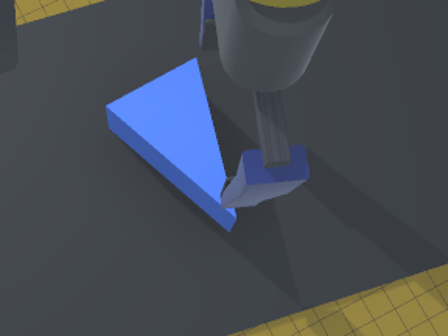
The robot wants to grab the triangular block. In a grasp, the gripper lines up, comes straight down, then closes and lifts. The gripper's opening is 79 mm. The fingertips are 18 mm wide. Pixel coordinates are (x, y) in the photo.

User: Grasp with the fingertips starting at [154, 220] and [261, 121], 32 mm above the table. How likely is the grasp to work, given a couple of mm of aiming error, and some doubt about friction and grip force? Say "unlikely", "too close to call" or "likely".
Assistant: too close to call
